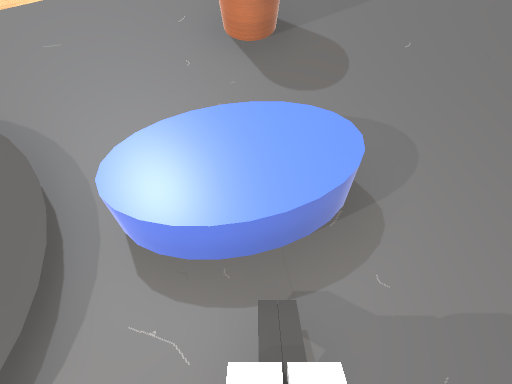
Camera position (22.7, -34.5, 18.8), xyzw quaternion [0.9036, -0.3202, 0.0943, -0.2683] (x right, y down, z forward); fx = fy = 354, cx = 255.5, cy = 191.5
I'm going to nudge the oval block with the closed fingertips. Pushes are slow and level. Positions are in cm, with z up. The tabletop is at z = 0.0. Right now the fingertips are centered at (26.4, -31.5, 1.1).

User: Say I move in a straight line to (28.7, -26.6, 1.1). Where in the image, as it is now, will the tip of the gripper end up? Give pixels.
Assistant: (250, 216)

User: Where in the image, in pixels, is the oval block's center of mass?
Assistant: (236, 178)

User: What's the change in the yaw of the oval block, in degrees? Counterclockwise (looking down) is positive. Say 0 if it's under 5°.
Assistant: 0
